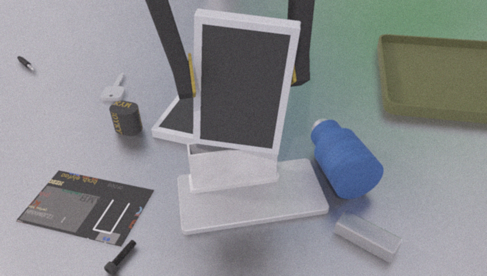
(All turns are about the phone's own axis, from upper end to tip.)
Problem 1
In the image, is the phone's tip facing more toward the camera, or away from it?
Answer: away

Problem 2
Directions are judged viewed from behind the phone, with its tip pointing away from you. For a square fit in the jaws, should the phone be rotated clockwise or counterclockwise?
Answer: counterclockwise
